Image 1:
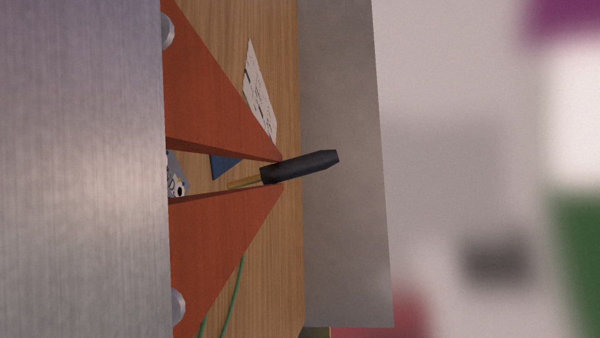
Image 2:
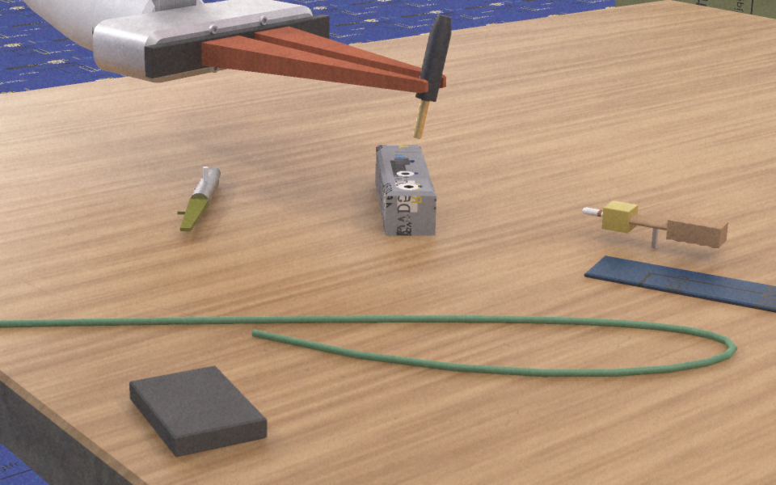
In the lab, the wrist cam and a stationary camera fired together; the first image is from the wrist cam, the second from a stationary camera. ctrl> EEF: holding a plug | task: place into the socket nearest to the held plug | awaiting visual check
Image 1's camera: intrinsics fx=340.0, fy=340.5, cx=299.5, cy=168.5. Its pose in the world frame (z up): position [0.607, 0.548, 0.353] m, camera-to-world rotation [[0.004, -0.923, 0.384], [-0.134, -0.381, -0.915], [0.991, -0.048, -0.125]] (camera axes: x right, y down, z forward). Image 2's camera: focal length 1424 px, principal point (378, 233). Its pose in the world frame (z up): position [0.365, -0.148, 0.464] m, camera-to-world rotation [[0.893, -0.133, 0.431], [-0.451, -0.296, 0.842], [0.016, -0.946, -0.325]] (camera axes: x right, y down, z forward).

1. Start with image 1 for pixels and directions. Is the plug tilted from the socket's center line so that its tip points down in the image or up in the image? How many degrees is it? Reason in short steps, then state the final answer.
Tip at (227, 186)
50 mm back along its center line: (325, 158)
If it were straight, that would be at (329, 182)
The difference has a component of 23.9 px up in the image
At about 2.1 px/mm, that's 23.9 / 2.1 = 11.4 mm
Its back end leans asin(11.4 / 50) = 13° that way, so its tip points down in the image
So: 13° down
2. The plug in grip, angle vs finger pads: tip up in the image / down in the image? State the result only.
down
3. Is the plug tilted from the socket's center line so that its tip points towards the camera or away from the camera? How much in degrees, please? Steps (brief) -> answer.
If it were straight, the plug would be seen about 71° from end-on
It's seen about 75° from end-on
Its back end leans 75 - 71 = 4° away from the camera, so its tip points towards the camera
So: 4° towards
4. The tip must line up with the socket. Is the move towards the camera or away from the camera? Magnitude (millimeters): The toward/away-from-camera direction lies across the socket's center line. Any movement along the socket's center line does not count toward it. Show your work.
Image 1: tip at (227, 186), socket at (179, 191)
Image 2: tip at (416, 138), socket at (408, 186)
Let g be the gap along the axis, d the offset away from image 1's camera, and s the offset downward in image 1
s ≈ -1.3 mm
In image 1 it looks 22.1 mm out along the axis: 0.89 g + 0.45 d = 22.1
In image 2 it looks 3.1 mm across the axis (right is positive): 0.75 d - 0.66 s = 3.1
Solving: g = 23.3 mm, d = 3.0 mm
So: 3.0 mm towards
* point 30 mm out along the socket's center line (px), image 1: (239, 189)
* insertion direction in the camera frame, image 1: [-0.99, 0.05, 0.13]
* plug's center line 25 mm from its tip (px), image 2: (429, 83)
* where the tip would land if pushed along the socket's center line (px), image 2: (415, 187)
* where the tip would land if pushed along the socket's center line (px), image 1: (182, 188)
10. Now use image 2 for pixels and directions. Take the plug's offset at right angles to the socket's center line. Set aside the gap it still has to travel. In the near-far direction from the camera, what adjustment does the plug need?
Move it farther from the camera.
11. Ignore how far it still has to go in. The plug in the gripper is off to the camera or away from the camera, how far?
To the camera, 1.0 mm.
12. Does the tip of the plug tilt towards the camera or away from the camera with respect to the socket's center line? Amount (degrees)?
8° towards
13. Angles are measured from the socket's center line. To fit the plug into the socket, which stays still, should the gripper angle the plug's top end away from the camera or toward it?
Angle the top end 8 degrees toward the camera.
